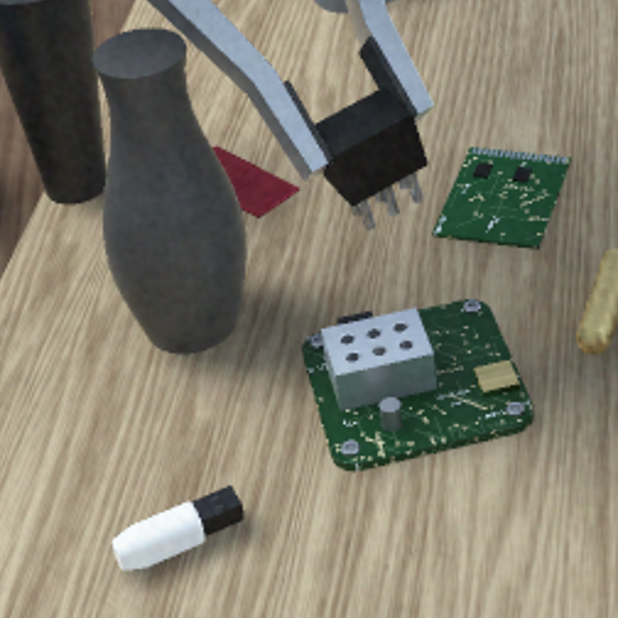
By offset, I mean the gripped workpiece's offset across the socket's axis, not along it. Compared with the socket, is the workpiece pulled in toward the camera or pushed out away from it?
Pushed out
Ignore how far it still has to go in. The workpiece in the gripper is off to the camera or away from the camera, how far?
Away from the camera, 11.5 mm.
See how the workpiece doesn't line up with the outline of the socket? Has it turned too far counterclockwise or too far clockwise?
counterclockwise
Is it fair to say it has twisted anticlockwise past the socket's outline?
Yes
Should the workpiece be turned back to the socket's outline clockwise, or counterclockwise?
clockwise
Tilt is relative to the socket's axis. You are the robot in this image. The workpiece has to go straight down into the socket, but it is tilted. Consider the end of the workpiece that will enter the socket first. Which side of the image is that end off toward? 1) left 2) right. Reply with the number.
2
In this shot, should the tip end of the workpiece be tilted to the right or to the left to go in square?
It should be tilted to the left.
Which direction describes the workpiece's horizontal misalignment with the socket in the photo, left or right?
Right
